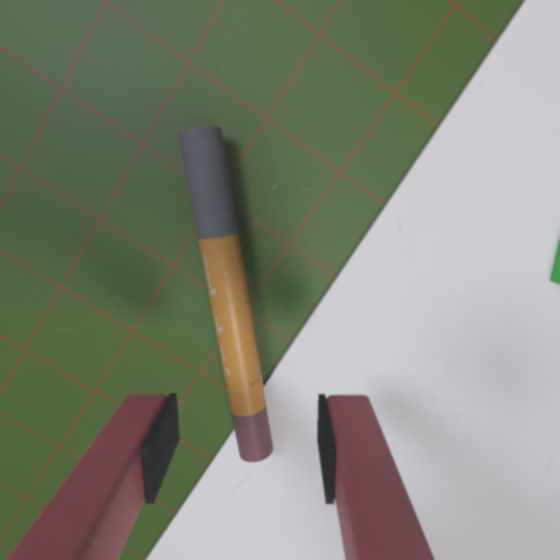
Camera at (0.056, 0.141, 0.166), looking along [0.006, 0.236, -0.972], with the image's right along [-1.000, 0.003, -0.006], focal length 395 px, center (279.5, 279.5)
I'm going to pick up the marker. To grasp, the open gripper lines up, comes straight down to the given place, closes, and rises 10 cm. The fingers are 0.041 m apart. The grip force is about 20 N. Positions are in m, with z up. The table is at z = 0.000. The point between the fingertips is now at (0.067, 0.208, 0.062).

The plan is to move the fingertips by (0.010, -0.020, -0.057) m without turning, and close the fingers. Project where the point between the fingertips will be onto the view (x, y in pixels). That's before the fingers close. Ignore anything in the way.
(233, 296)

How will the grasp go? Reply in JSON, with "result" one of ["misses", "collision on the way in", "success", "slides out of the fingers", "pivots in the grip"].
{"result": "success"}
